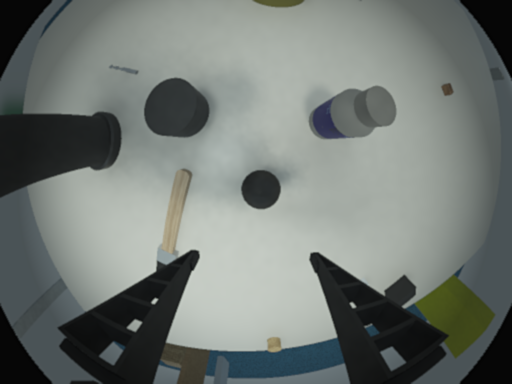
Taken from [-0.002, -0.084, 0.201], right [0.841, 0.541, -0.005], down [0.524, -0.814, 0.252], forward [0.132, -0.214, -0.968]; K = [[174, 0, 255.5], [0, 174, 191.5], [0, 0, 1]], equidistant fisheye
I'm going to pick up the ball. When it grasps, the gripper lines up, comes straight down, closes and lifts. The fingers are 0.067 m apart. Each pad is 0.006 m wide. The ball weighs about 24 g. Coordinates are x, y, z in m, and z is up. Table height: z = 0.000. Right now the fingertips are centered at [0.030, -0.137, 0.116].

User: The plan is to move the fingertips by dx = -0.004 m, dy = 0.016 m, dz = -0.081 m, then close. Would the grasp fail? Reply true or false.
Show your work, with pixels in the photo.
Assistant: Open fingertips: [227, 194] and [294, 195]
Their height above the table: 0.035 m
Way in: clear.
The fingers overlap it by 0.007 m from their tips.
They meet a corner or a slope.
That's too steep for friction to hold.
Answer: true

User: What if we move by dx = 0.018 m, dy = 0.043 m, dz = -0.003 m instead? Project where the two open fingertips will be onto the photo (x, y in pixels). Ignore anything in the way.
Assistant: [264, 213] and [368, 212]

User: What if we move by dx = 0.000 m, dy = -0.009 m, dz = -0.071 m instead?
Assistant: [217, 219] and [284, 220]

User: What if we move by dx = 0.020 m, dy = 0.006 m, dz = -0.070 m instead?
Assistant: [242, 218] and [309, 219]

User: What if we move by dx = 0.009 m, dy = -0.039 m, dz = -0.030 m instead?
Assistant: [201, 268] and [278, 271]
